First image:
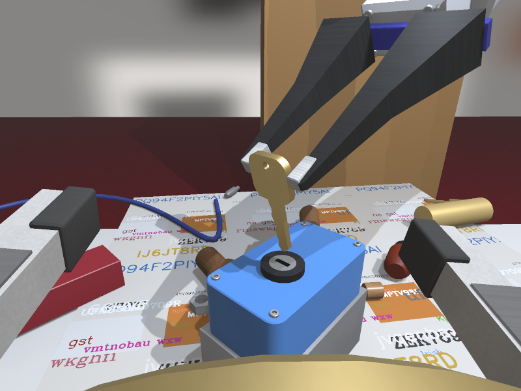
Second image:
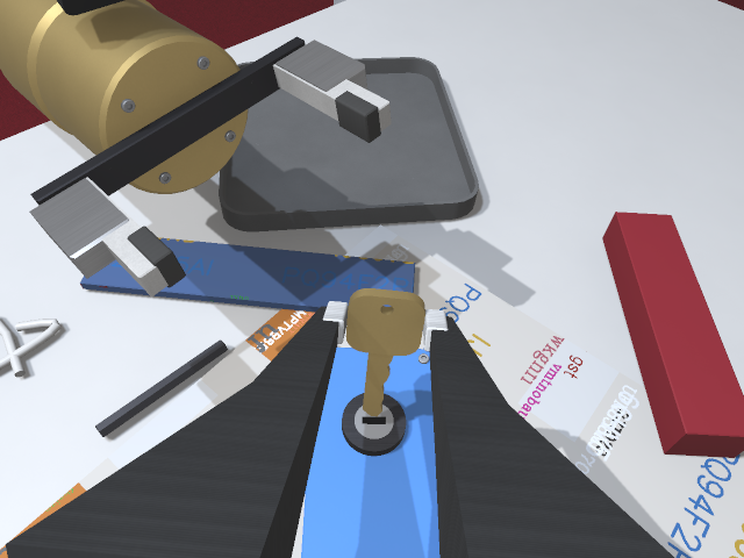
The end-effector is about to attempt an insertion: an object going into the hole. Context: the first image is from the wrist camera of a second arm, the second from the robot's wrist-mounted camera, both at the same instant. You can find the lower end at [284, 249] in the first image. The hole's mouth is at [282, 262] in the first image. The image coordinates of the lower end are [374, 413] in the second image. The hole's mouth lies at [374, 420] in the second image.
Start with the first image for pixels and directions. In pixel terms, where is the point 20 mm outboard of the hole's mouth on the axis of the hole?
[283, 229]
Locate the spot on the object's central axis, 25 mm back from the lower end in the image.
[277, 210]
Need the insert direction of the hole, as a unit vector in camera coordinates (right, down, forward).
[0.00, 0.92, 0.39]
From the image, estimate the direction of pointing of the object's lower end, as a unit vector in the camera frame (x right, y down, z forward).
[0.18, 0.84, 0.52]
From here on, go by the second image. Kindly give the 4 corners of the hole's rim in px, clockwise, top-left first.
[362, 416], [385, 416], [385, 424], [362, 424]
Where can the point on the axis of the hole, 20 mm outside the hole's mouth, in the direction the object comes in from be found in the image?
[376, 394]
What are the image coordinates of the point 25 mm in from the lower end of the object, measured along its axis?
[380, 363]
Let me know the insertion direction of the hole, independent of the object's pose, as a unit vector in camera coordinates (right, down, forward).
[-0.04, 0.63, 0.78]
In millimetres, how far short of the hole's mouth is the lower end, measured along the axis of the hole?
7.8 mm
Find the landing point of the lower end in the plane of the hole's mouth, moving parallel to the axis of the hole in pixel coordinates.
[373, 422]
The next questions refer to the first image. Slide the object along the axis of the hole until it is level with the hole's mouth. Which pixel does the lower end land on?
[284, 262]
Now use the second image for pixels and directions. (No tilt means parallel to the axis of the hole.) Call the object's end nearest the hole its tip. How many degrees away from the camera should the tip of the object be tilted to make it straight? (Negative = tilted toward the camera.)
13°
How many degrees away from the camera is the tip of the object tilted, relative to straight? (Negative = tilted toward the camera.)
-13°
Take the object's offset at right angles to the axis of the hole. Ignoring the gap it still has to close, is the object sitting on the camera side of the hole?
Yes
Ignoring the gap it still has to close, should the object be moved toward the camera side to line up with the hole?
No
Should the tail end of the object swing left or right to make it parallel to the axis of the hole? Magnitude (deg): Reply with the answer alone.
1° left
